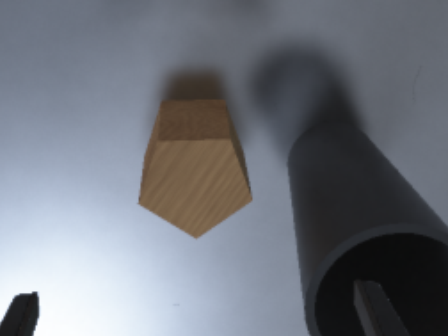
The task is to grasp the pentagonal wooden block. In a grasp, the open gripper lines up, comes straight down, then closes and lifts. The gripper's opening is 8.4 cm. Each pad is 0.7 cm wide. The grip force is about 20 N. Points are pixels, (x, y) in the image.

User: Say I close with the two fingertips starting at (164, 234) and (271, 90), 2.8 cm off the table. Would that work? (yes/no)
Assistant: yes
